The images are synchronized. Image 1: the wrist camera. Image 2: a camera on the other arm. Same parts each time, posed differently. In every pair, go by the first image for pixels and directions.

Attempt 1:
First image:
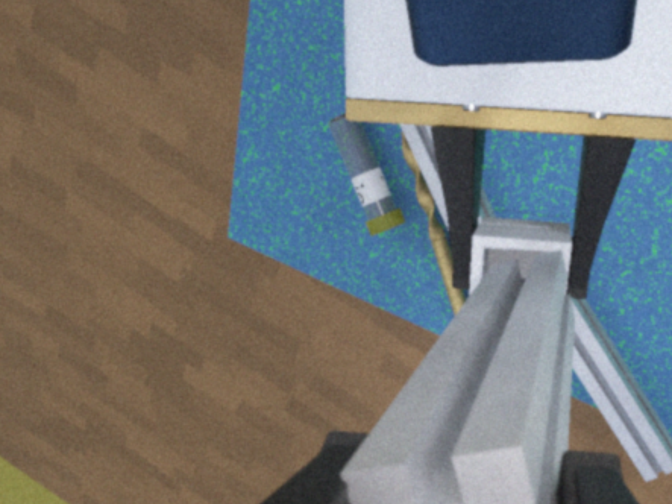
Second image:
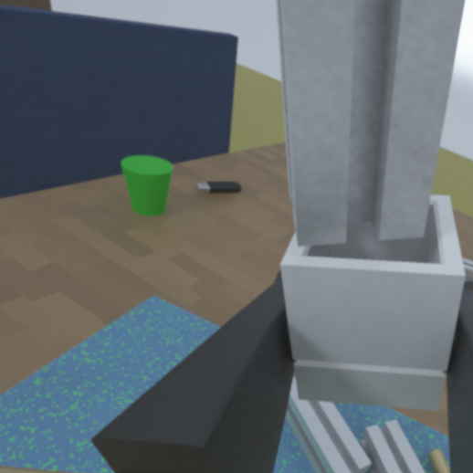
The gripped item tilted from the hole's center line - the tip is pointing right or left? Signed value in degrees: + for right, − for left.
3

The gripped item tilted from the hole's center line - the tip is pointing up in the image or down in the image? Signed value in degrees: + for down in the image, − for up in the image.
3

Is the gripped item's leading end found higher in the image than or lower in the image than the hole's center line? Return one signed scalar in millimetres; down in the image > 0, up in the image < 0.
0.2

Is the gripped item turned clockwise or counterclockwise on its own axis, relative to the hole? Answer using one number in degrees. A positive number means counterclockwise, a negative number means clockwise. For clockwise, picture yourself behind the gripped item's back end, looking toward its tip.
17

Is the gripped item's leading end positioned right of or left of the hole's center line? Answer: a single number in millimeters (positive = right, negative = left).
4.7
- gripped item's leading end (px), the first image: [533, 292]

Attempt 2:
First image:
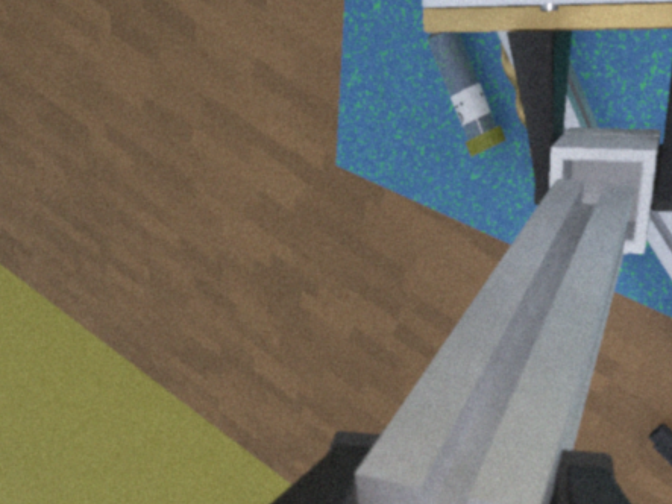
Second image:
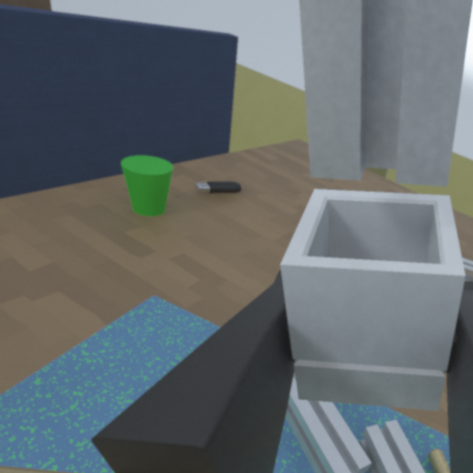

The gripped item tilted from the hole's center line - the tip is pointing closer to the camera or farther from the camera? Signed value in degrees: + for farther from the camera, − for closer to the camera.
-1

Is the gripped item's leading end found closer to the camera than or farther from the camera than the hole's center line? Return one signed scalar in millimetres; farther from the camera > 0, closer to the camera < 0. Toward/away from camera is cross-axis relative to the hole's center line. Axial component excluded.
2.3

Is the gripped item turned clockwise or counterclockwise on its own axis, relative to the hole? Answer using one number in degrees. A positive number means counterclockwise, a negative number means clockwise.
-3
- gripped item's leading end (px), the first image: [590, 220]
